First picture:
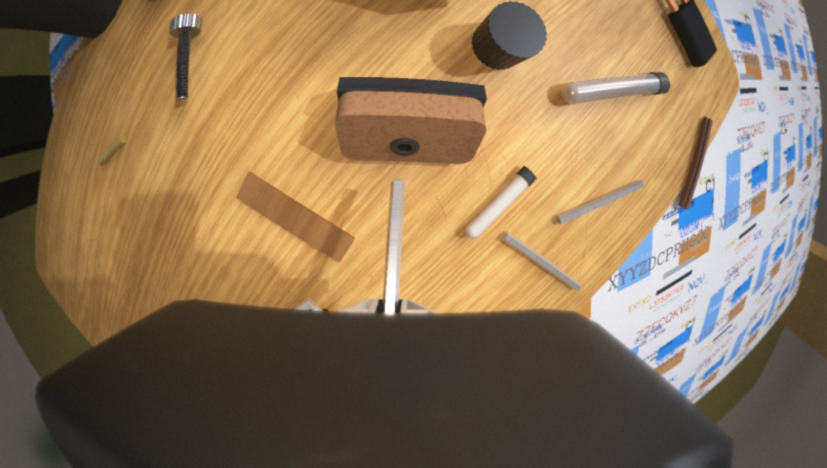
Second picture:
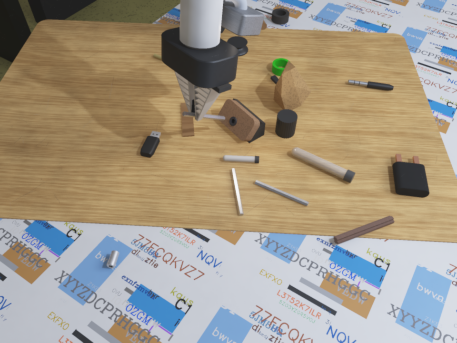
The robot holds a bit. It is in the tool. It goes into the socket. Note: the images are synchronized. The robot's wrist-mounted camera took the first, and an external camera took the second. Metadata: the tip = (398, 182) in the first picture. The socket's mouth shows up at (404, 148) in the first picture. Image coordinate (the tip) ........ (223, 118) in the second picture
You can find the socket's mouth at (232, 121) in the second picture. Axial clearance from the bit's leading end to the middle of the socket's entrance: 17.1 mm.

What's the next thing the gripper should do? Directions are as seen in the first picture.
Tilt the bit's back end 2.5 deg to the right and 3.2 deg nearer to the camera, pivoting on its tip. Roll it 4.7 deg clockwise, as seen from its back end. Shift the bit 2.4 mm to the right and 1.1 mm further from the camera. Then slide it straight in.
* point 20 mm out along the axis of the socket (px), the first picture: (404, 189)
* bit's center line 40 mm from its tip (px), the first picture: (391, 281)
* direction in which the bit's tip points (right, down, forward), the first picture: [0.05, -0.97, 0.25]
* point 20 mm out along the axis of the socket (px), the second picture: (223, 119)
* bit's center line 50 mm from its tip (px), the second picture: (196, 115)
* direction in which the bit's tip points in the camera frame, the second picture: [0.68, -0.02, 0.73]
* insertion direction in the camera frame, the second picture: [0.63, 0.00, 0.77]
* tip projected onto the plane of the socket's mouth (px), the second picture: (231, 119)
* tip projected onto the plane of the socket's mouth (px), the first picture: (399, 147)
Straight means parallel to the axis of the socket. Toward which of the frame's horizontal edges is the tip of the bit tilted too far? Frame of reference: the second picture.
Toward the top edge
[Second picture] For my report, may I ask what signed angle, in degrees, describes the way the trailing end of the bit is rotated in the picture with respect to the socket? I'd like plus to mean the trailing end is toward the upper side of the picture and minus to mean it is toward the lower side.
-1.9°
